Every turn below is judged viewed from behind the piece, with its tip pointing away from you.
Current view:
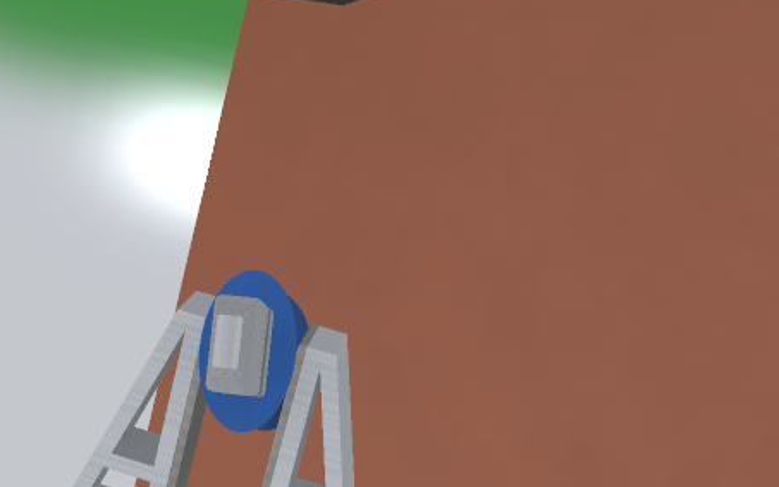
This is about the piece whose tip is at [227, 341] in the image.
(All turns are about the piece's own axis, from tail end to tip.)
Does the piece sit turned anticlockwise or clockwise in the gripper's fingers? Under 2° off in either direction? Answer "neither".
clockwise
